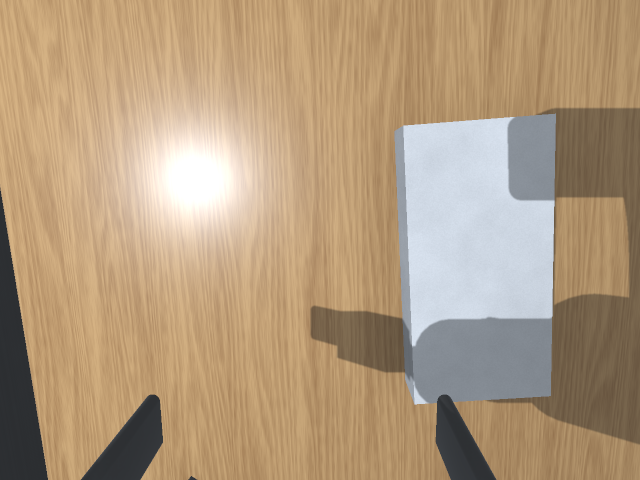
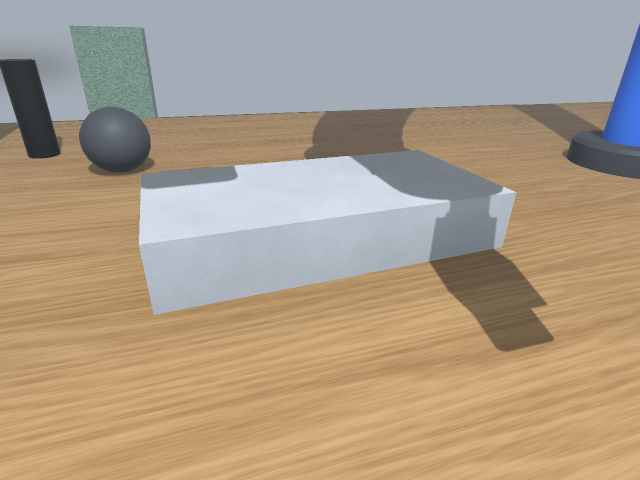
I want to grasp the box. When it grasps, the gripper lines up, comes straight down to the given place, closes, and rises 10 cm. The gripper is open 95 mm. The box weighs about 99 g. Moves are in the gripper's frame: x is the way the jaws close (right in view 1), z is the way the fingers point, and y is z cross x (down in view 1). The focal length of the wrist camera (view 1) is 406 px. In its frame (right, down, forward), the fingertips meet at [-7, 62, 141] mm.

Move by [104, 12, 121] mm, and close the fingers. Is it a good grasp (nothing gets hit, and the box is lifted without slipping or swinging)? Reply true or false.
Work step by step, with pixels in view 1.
Open fingertips: [398, 323] and [547, 323]
Their height above the table: 7 mm
Way in: clear.
The fingers overlap it by 22 mm from their tips.
Width at the pads: 82 mm
Once gripped, the pads press on it about 5° from head-on.
Weight: about 99 g
Center of mass: [471, 262], 42 mm horizontally from the middle of where it's gripped
The pads can hold that.
Answer: true

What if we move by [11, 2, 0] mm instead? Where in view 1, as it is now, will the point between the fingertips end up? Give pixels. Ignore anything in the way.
[329, 423]

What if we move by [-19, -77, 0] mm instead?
[234, 198]

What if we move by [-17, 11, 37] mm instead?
[267, 391]

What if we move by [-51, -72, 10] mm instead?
[148, 209]
